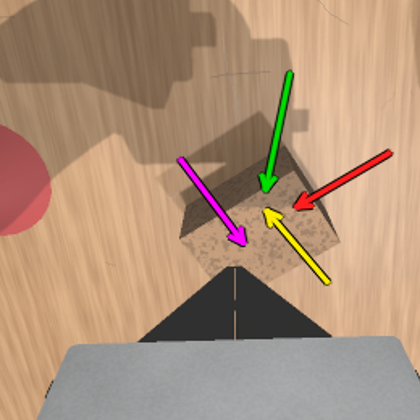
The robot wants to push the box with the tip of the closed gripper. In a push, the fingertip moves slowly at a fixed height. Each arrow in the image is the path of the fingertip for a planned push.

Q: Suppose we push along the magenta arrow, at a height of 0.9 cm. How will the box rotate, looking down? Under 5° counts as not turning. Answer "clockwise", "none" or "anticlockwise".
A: anticlockwise
